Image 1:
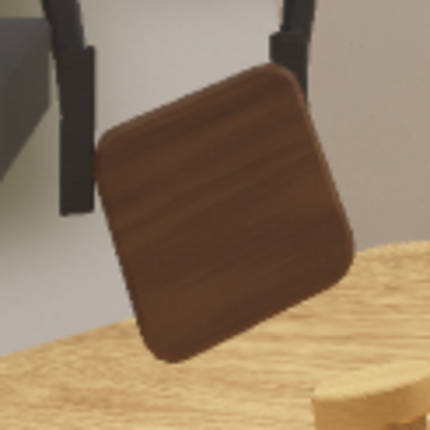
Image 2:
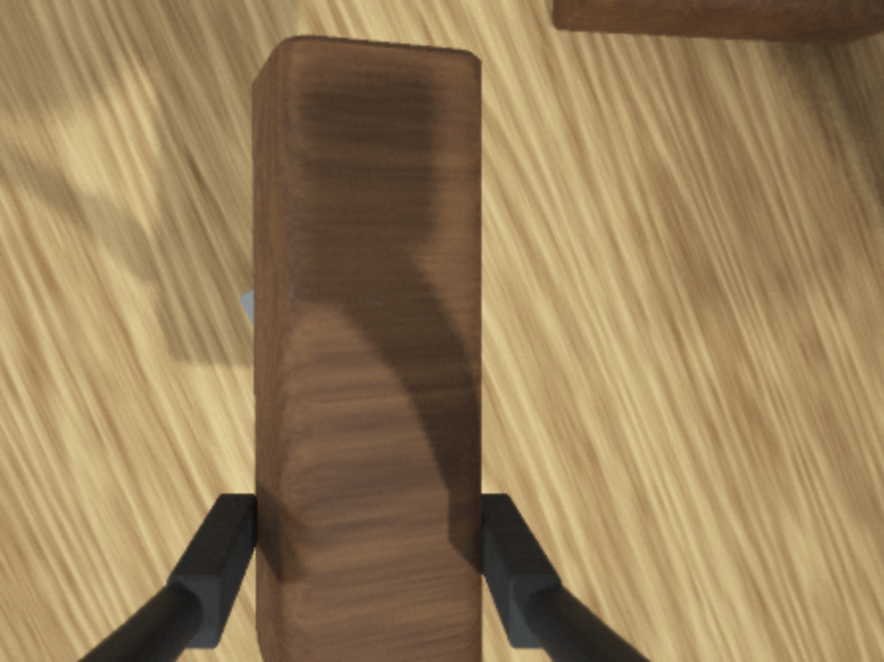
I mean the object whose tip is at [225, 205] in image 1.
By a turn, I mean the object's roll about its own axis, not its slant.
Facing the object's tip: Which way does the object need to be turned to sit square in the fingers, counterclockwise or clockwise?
Clockwise
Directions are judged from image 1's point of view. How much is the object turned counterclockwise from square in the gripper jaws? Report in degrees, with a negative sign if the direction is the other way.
18
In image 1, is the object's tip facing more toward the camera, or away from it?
Toward
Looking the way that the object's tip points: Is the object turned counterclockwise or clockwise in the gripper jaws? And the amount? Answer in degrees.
18 degrees clockwise
